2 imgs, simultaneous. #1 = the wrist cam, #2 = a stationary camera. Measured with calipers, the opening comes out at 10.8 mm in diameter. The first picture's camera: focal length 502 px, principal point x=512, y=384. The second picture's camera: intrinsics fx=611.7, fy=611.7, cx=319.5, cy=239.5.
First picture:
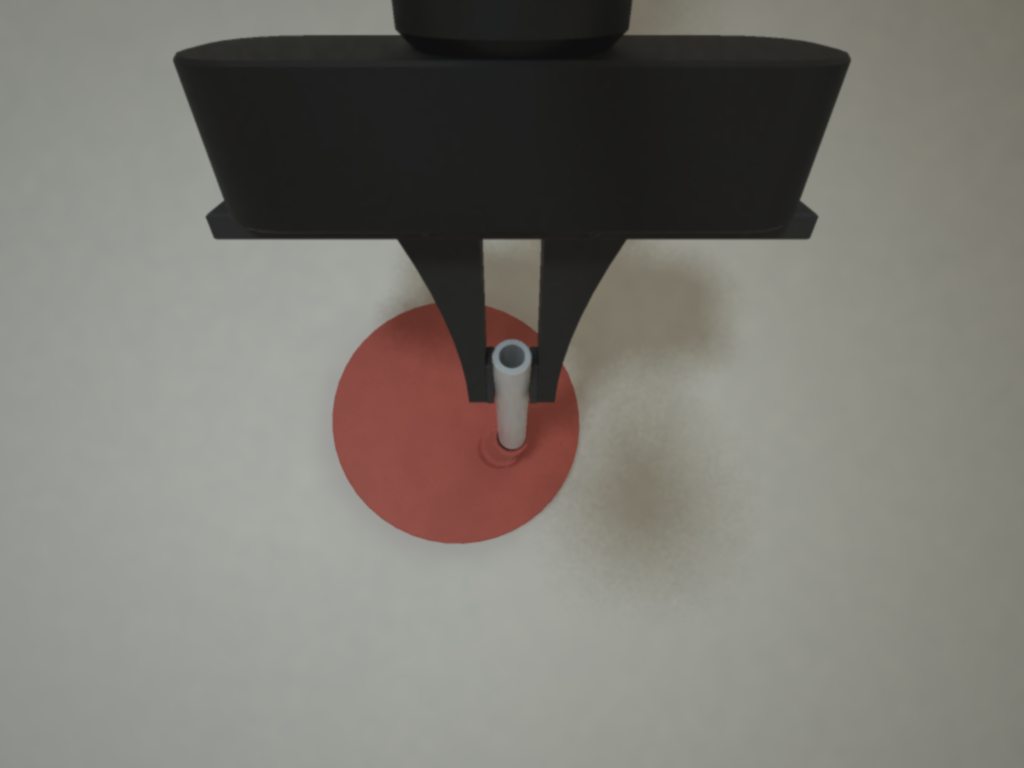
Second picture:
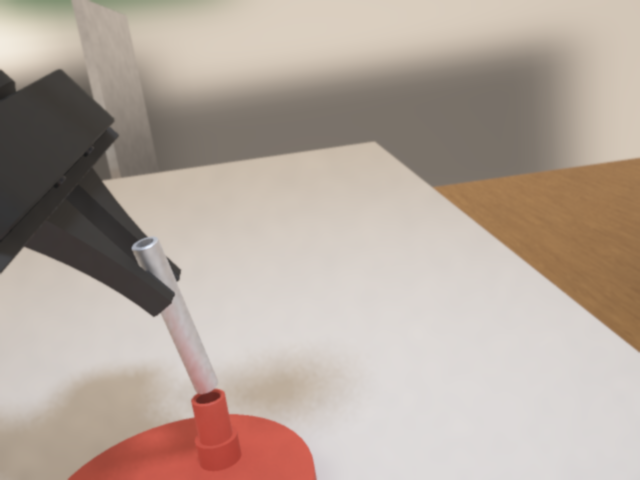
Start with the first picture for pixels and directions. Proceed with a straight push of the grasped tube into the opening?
Not yet. Swing the grasped tube's rear end 11° right and 7° down in the image, pivoting on its tip. Shift the grasped tube 0.6 mm right and 0.6 mm up in the image. Then guide it straight in.
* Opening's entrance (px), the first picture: x=510, y=437
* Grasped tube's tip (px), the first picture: x=511, y=436
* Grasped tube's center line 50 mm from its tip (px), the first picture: x=511, y=387
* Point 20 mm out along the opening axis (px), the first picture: x=521, y=427
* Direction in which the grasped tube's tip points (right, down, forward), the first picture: [0.00, 0.39, 0.92]
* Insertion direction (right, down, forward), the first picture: [-0.20, 0.27, 0.94]
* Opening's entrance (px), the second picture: x=207, y=396
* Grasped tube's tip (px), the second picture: x=206, y=385
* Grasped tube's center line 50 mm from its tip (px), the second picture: x=164, y=289
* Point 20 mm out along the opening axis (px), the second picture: x=199, y=354
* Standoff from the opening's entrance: 5.7 mm
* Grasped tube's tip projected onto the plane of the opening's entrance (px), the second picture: x=209, y=397
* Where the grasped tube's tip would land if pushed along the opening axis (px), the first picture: x=509, y=438
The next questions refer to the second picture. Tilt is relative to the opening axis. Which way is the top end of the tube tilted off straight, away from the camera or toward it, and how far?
Toward the camera, 9 degrees
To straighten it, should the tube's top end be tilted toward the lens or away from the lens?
Away from the lens, 9 degrees.
